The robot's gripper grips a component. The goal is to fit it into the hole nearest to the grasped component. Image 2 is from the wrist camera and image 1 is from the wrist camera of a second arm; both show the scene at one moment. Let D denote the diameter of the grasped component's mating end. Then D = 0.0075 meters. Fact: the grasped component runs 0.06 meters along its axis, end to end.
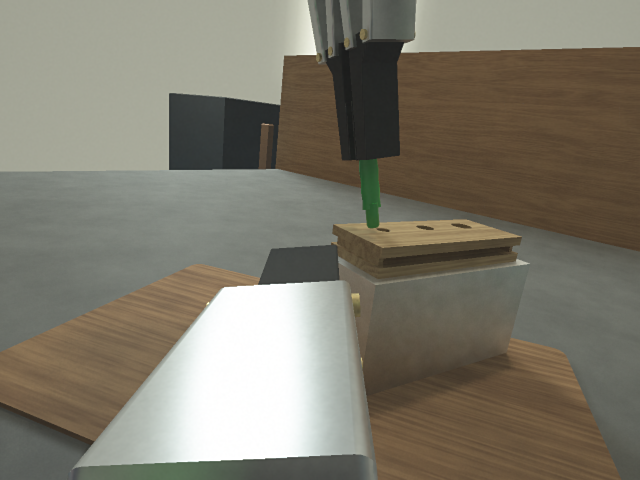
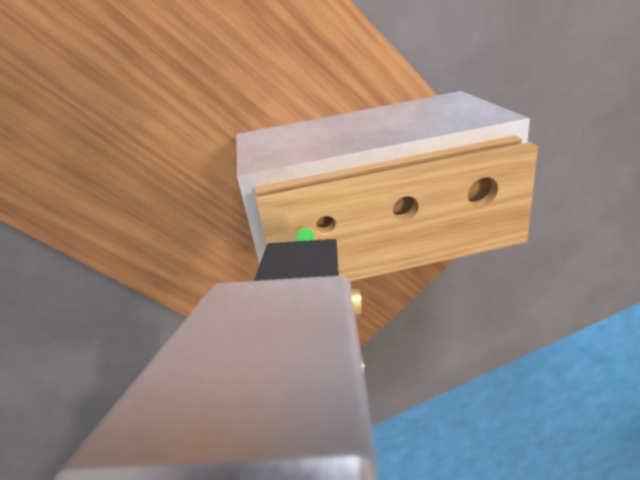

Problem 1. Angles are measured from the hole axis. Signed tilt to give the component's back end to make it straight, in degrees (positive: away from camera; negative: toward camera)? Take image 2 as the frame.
+9.7°
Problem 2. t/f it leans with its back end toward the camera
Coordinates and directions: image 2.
true
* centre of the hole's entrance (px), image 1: x=383, y=229
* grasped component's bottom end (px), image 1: x=373, y=227
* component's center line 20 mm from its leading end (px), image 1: x=370, y=193
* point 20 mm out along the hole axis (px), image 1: x=388, y=197
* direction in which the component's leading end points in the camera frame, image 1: [0.10, 0.96, 0.24]
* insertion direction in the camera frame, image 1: [-0.11, 0.95, 0.28]
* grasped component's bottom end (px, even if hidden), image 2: x=305, y=235
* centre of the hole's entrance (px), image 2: x=326, y=225
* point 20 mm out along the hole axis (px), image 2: x=335, y=248
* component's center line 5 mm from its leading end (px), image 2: x=305, y=239
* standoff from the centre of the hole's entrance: 0.0023 m
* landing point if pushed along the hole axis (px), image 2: x=304, y=232
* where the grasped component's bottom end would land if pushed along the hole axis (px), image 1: x=372, y=230
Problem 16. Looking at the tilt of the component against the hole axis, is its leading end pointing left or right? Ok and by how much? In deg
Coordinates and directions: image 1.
12.4 deg right
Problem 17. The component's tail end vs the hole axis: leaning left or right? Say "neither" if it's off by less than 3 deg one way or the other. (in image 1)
left
